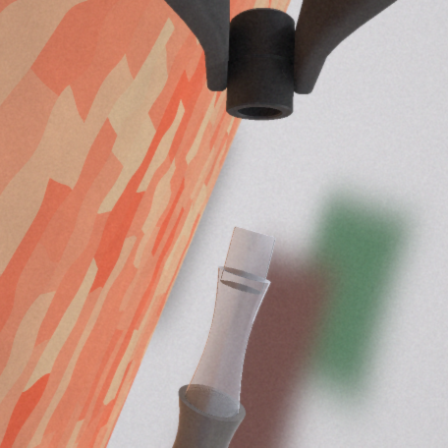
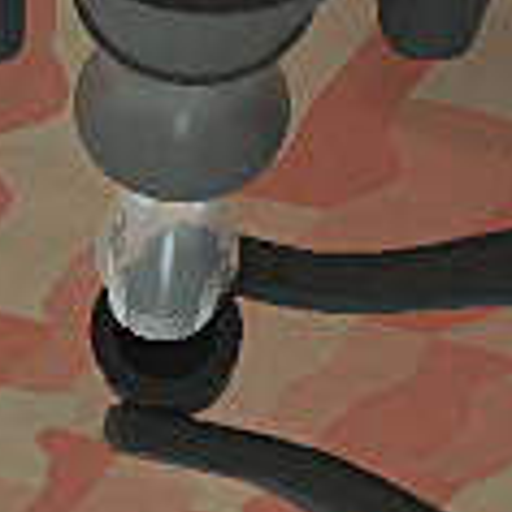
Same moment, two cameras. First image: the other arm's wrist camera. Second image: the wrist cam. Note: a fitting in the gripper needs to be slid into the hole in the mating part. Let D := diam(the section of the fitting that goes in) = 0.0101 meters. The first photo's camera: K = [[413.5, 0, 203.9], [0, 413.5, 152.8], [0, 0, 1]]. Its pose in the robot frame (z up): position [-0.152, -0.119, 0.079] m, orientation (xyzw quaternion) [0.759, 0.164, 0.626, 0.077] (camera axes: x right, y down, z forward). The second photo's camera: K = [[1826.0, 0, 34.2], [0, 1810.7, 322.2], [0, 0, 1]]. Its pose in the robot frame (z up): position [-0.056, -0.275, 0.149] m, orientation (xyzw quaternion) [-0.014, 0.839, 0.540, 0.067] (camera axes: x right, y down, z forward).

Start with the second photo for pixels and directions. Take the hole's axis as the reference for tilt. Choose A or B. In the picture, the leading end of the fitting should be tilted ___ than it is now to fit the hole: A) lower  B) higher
B
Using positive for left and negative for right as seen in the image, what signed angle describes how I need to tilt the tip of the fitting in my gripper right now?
-3°
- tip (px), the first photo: (255, 231)
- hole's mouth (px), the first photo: (259, 113)
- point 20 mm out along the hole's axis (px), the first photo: (256, 193)
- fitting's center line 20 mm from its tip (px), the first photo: (233, 316)
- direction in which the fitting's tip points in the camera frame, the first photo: [0.27, -0.95, 0.13]
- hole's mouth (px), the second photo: (165, 329)
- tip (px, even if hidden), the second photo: (162, 291)
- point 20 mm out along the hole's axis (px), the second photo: (163, 304)
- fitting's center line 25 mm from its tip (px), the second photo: (173, 182)
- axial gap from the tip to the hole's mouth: 29.0 mm
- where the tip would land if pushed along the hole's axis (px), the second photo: (166, 329)
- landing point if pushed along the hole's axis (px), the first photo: (259, 112)
